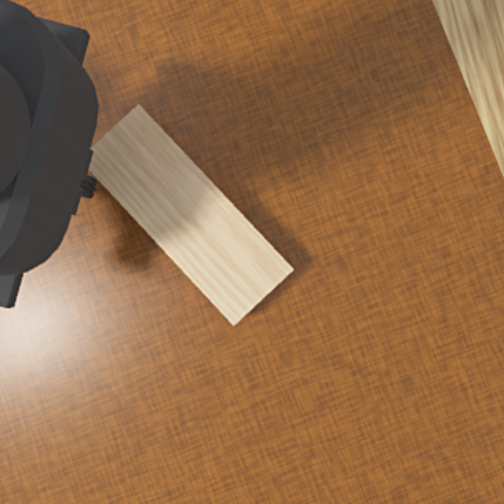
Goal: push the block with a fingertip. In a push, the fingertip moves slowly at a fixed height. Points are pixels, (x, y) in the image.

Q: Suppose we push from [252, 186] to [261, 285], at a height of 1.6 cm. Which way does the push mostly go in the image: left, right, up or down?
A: down

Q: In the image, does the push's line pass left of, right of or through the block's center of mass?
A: Right of it

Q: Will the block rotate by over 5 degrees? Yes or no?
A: Yes
